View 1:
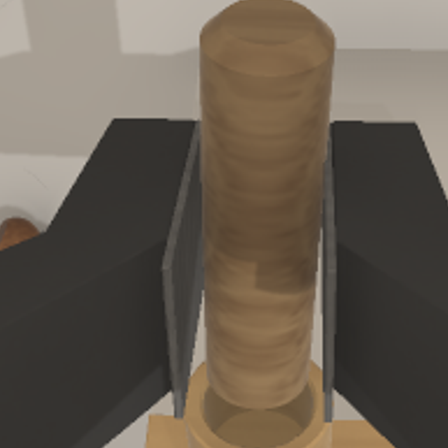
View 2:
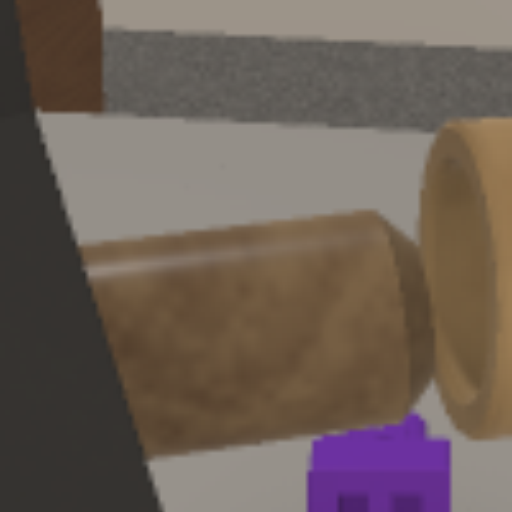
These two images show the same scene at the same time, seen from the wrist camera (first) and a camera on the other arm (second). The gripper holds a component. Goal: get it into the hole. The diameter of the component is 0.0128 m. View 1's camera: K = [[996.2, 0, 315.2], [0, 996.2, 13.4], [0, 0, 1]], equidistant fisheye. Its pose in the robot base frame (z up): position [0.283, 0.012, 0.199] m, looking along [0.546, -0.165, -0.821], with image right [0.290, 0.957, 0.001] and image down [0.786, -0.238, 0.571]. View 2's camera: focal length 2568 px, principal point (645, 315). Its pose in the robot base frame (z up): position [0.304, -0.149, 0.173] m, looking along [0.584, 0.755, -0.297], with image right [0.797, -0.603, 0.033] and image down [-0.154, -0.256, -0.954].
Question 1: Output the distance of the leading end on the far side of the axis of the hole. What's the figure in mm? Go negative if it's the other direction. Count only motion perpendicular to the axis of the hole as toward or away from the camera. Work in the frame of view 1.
1.7

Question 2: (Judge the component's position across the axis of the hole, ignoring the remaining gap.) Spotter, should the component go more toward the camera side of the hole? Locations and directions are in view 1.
Yes

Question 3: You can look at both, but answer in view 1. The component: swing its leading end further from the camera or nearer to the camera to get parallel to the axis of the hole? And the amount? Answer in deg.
4° further

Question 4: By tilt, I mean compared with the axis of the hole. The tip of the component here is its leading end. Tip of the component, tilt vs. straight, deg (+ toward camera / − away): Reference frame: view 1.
4°
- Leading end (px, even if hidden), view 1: (257, 378)
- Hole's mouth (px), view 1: (258, 400)
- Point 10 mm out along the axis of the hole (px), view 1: (256, 355)
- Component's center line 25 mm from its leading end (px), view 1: (261, 236)
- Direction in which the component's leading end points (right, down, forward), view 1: [-0.05, 0.86, 0.51]
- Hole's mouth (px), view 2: (455, 281)
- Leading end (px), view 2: (418, 312)
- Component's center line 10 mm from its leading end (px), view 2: (250, 334)
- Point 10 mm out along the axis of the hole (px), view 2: (289, 292)
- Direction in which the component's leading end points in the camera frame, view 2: [0.95, -0.13, 0.27]
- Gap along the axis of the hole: 2.3 mm
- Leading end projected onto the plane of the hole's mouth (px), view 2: (455, 309)
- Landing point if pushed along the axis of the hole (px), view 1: (257, 388)
